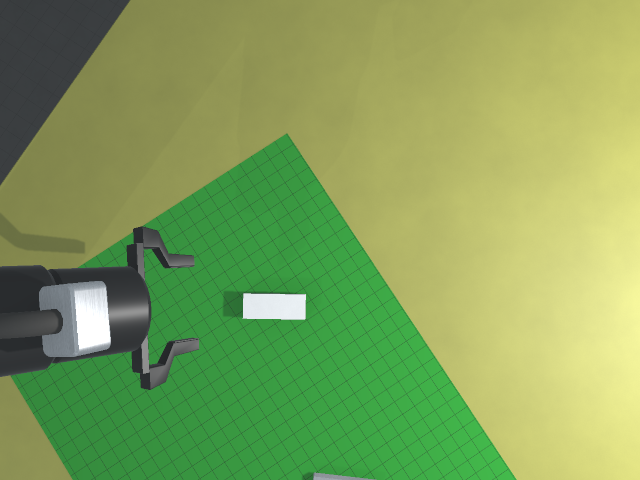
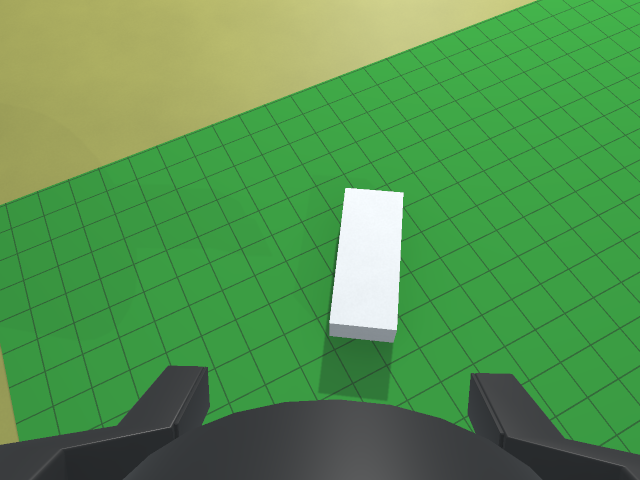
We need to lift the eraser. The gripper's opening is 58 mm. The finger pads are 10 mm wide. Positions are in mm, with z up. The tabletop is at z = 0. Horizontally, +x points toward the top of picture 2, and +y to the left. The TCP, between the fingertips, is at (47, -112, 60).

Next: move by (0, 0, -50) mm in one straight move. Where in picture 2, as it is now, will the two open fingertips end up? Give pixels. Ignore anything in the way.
(243, 429) and (432, 434)

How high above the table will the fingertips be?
10 mm

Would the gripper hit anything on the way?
No

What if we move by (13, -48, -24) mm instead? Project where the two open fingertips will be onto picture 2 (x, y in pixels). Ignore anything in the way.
(406, 362) and (620, 367)

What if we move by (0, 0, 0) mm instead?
(208, 386) and (468, 393)
